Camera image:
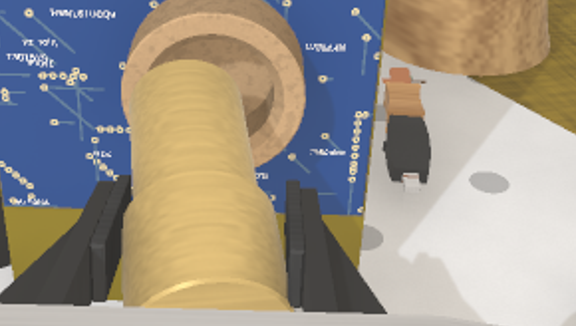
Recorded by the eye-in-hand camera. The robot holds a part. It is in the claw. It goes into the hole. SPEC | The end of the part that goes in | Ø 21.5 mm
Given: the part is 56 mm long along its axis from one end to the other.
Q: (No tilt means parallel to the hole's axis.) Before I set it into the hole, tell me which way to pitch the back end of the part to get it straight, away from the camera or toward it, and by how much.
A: Toward the camera by 7.9°
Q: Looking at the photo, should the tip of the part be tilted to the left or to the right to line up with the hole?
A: To the right.
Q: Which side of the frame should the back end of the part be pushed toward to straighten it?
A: Left
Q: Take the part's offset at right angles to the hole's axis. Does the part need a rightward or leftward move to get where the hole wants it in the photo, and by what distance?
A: Rightward, 5 mm
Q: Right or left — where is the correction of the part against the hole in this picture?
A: Right
